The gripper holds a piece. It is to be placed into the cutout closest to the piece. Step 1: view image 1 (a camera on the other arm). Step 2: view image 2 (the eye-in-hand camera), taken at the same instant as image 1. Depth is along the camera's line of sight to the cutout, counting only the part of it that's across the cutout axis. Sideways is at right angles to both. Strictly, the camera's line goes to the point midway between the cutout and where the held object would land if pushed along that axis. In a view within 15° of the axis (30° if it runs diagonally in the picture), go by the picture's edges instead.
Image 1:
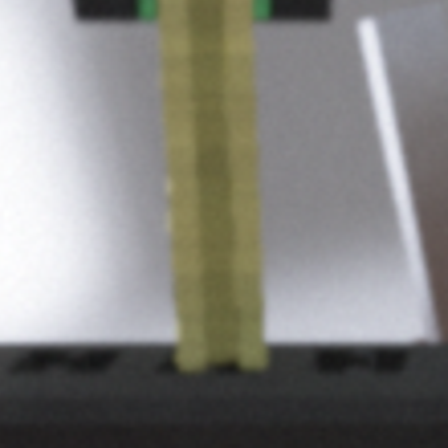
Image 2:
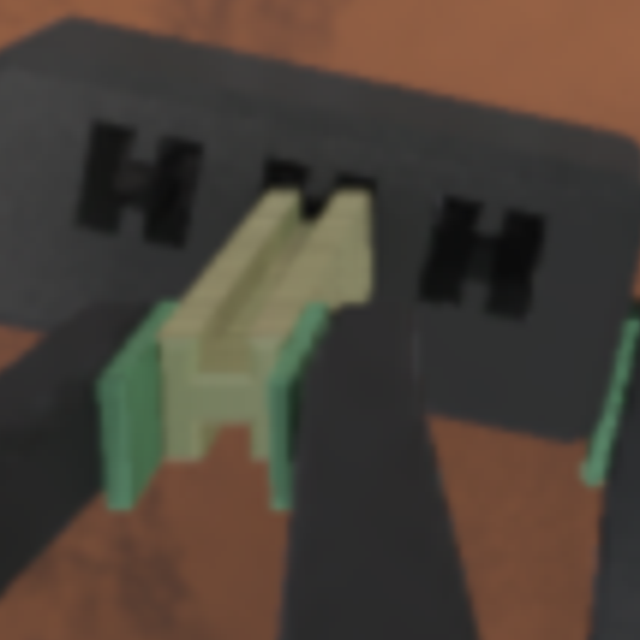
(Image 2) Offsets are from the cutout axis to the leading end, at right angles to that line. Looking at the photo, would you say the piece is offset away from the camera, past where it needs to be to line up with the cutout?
Yes
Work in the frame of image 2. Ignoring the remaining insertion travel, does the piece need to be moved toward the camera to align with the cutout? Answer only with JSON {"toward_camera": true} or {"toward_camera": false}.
{"toward_camera": true}
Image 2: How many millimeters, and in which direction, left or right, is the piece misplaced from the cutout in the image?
1.9 mm, right
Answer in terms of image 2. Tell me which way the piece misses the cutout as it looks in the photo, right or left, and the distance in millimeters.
Right, 1.9 millimeters
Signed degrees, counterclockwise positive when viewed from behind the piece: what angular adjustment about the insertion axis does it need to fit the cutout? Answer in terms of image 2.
-13
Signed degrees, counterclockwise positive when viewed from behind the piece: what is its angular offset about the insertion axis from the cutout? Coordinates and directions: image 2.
+13
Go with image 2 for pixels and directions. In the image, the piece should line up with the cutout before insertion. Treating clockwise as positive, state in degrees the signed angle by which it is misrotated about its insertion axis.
-13°
